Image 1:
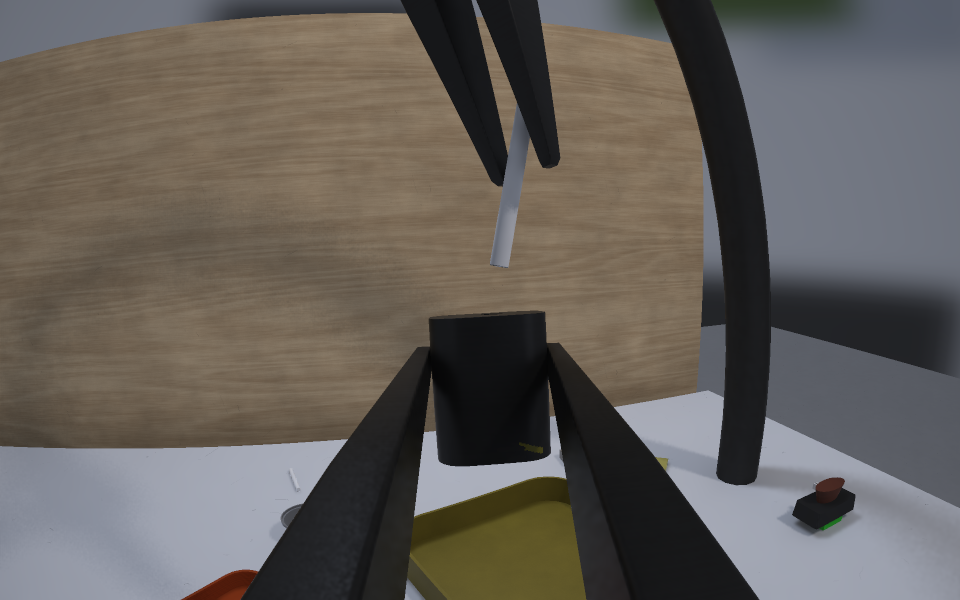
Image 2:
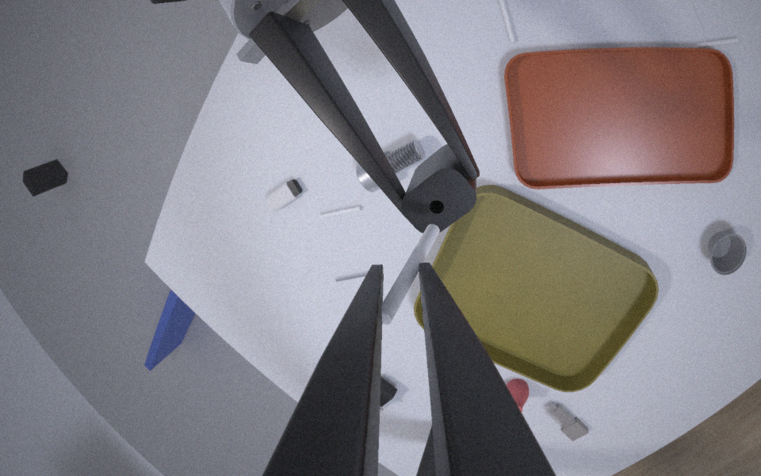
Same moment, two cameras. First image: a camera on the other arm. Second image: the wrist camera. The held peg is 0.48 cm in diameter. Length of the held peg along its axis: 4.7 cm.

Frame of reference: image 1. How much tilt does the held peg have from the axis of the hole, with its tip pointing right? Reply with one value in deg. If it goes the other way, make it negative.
-13
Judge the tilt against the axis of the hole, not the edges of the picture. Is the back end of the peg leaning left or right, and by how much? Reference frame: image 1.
Right, 13°
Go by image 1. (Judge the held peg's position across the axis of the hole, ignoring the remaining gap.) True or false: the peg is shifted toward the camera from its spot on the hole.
False
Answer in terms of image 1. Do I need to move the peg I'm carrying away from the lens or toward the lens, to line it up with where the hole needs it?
I need to move it toward the lens.
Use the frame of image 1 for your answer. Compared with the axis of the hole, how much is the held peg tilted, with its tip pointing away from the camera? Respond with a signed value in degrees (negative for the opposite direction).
2
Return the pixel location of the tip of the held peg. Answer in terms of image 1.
[498, 266]
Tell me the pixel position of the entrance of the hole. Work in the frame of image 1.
[492, 314]
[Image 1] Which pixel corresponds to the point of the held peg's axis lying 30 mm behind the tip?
[517, 153]
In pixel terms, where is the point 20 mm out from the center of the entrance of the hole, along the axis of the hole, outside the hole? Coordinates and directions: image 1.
[488, 234]
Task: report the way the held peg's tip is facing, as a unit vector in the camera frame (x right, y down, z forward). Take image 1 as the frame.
[-0.17, 0.98, 0.05]
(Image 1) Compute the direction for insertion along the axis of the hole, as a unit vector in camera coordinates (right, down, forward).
[0.06, 1.00, 0.01]
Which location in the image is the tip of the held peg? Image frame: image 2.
[433, 229]
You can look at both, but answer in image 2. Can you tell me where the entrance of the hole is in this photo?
[436, 207]
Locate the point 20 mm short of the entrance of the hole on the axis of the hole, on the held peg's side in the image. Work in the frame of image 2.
[431, 230]
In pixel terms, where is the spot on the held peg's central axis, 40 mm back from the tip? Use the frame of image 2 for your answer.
[392, 301]
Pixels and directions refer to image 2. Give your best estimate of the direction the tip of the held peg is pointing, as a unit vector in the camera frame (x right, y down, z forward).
[0.39, -0.54, 0.75]
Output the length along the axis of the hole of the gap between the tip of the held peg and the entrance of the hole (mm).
11.9 mm
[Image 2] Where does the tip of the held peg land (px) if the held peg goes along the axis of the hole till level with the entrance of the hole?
[436, 215]
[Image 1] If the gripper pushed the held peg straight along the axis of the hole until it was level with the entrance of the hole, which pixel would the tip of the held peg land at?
[501, 313]
